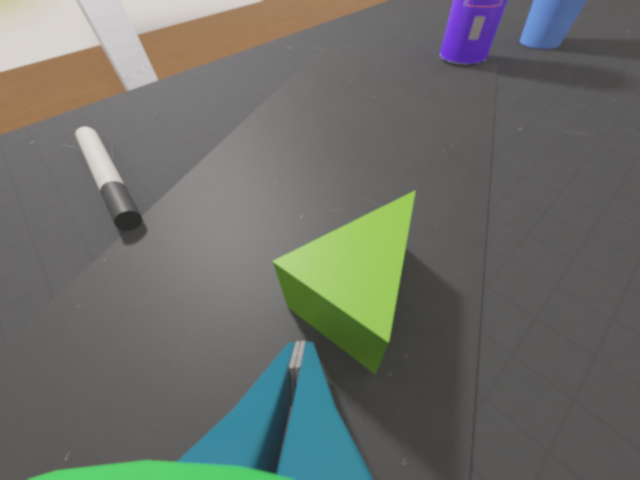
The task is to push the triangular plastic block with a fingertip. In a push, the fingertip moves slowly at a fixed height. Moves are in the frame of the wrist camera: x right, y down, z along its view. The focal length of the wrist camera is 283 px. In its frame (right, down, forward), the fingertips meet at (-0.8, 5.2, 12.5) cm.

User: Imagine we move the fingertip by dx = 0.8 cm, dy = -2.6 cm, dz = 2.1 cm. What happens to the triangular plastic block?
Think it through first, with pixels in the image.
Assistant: The push goes from (301, 357) to (319, 289).
In the image, it goes mostly up.
The center of mass is at (357, 281). Projected to the push's height, it's at (356, 292).
The push's line passes left of the center of mass.
Pushing up, left of the center of mass, turns it clockwise.
Answer: It slides, and turns clockwise by about 25° (seen from above).

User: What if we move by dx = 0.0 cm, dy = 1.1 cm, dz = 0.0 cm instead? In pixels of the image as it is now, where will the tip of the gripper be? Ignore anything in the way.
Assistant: (301, 381)
